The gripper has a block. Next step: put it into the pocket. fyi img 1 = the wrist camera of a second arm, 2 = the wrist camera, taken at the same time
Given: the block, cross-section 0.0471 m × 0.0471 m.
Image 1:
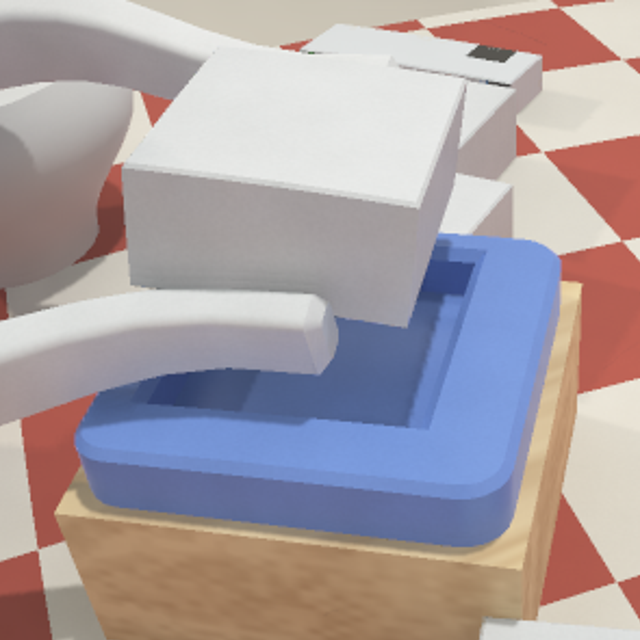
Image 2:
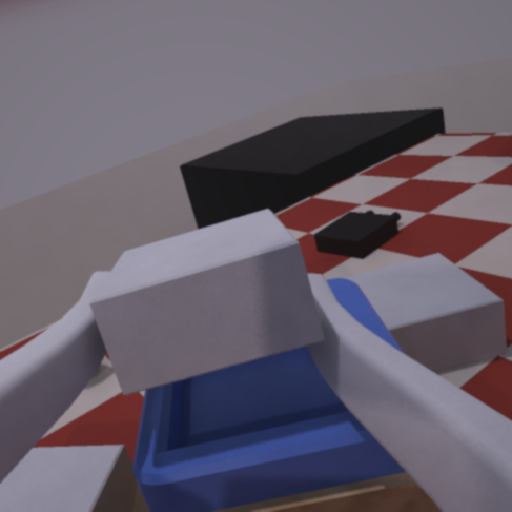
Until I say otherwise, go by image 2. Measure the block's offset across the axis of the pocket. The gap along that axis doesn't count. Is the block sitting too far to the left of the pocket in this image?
Yes
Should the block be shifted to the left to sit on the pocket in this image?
No
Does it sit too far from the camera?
No.
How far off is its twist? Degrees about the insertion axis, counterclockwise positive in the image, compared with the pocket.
+2
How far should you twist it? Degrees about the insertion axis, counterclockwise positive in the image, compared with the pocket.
-2
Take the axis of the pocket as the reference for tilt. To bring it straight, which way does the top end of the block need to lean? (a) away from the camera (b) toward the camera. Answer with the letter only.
b
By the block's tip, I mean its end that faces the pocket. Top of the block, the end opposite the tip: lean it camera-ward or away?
Camera-ward
